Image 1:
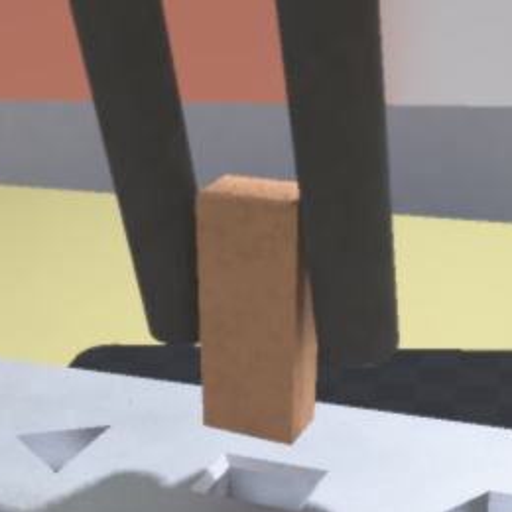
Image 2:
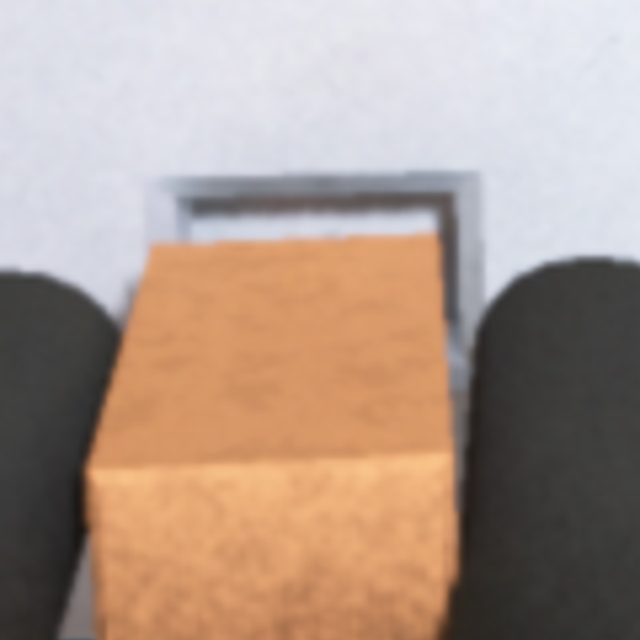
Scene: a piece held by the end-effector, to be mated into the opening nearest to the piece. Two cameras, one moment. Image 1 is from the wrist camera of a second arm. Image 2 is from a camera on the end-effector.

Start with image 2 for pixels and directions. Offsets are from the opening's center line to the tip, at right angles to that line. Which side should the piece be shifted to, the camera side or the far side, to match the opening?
The far side, 0.9 mm.

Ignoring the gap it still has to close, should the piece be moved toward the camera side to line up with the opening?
No

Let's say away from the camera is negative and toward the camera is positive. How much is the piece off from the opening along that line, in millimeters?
+0.9 mm

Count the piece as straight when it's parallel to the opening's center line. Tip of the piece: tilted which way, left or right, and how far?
4° to the left
